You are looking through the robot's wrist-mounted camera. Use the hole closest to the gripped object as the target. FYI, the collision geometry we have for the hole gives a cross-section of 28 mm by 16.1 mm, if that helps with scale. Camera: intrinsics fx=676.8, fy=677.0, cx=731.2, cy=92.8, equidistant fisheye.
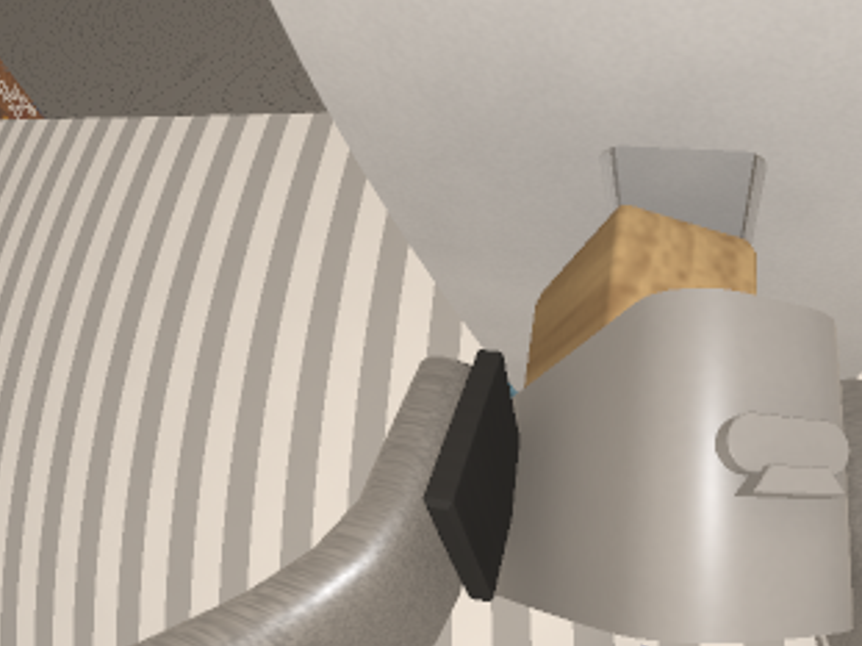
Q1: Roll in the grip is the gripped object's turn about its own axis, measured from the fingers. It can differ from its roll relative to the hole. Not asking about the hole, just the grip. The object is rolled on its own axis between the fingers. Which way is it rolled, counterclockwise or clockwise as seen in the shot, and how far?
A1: Clockwise, 27°
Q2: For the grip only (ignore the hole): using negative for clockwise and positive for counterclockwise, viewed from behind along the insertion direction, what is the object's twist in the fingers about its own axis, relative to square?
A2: -27°
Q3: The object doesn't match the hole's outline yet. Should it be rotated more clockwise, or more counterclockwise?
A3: It should be rotated more counterclockwise.
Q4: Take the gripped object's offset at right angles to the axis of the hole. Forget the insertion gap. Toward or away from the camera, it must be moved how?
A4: Away from the camera
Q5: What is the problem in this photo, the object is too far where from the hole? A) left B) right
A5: A
